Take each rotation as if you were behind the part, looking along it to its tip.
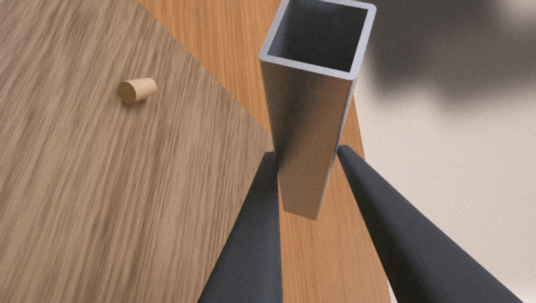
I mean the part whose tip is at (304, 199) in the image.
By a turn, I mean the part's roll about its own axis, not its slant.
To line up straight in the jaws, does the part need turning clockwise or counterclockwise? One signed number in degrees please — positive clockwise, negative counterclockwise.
-22
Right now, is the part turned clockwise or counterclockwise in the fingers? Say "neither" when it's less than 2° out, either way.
Clockwise
